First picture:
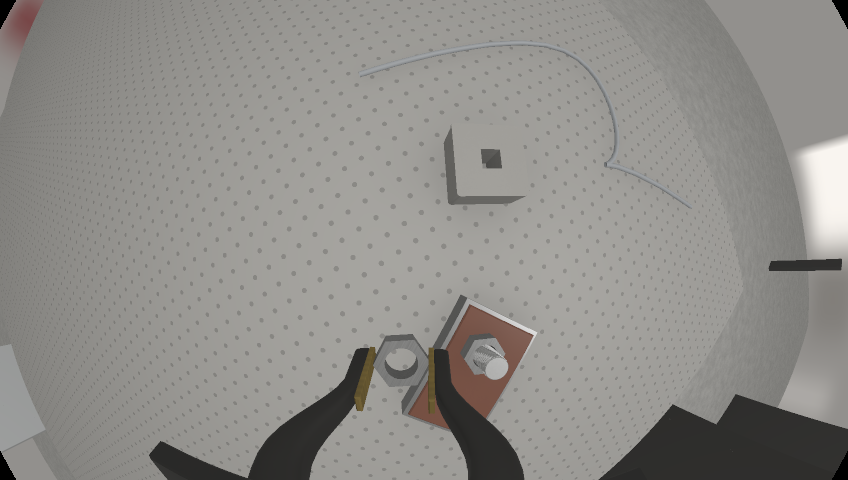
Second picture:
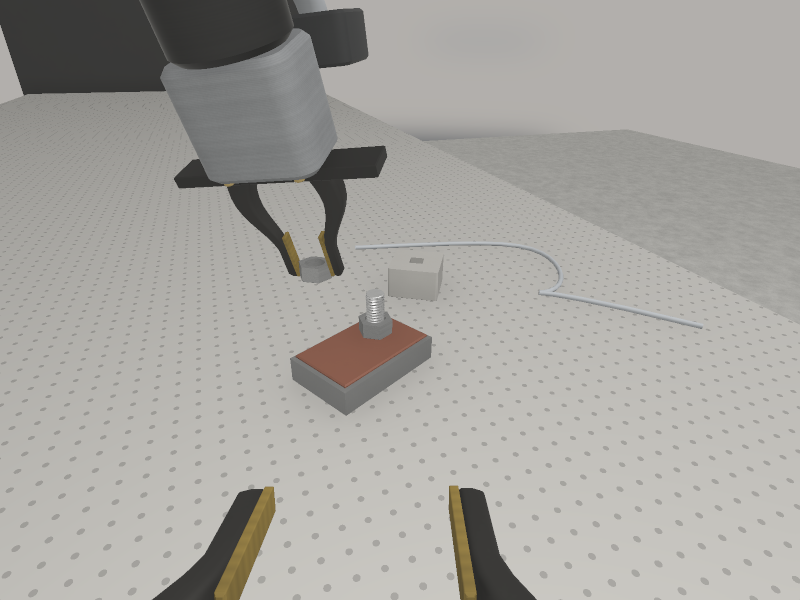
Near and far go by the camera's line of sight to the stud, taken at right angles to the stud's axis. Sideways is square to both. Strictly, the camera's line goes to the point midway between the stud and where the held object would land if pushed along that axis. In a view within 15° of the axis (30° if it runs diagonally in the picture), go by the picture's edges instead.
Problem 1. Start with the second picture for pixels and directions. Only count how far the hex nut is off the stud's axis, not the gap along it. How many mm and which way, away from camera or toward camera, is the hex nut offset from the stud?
20 mm away from the camera.
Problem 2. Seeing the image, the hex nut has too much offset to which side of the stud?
The left
